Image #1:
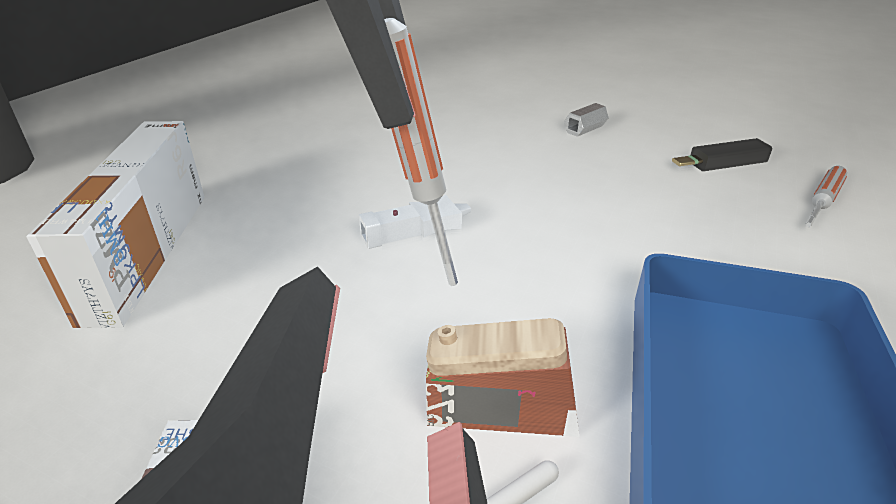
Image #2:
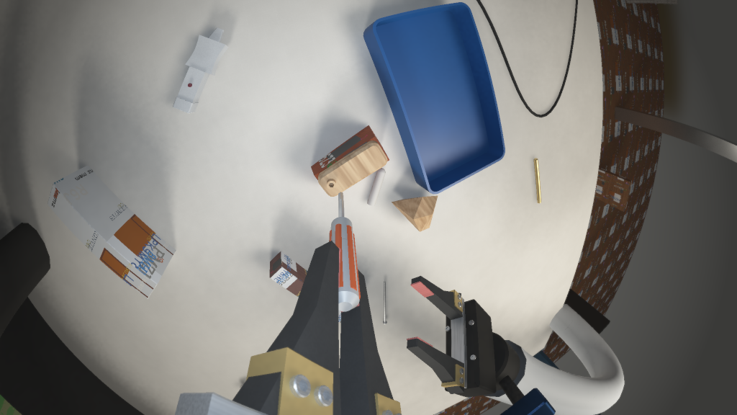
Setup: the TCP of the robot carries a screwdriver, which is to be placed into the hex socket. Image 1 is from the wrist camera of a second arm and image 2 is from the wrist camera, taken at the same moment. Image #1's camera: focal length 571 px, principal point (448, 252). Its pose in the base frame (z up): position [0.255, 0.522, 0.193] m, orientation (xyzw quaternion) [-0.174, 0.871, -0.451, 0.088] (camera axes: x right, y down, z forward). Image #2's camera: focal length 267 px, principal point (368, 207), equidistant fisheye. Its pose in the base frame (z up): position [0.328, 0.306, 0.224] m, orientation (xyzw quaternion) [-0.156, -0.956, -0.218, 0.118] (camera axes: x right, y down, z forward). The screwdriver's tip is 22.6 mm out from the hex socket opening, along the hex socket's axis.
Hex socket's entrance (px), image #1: (446, 330)
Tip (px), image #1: (453, 283)
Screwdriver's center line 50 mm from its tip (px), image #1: (420, 157)
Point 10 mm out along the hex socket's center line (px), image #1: (441, 311)
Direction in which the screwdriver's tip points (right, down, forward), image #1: [0.21, 0.82, 0.53]
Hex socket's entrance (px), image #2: (331, 185)
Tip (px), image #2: (340, 194)
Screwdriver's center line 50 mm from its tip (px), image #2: (342, 240)
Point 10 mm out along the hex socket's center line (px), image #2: (331, 191)
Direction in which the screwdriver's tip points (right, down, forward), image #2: [-0.10, -0.49, 0.87]
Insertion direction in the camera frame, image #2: [-0.14, -0.48, 0.86]
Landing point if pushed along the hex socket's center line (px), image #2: (339, 180)
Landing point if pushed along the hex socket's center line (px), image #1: (464, 329)
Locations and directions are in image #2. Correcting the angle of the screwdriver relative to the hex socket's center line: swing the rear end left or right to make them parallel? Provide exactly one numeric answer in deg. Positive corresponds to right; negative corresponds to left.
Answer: 2.2
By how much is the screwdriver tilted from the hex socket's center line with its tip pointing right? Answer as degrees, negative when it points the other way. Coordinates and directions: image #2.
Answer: 2.2
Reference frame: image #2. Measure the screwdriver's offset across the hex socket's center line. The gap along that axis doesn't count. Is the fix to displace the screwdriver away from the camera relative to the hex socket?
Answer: Yes
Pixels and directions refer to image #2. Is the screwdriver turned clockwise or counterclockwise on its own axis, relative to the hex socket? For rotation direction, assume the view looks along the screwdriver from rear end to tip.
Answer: Clockwise
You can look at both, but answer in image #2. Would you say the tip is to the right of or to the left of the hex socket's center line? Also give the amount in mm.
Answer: Right, 6.0 mm
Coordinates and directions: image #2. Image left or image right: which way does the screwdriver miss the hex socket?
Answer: Image right
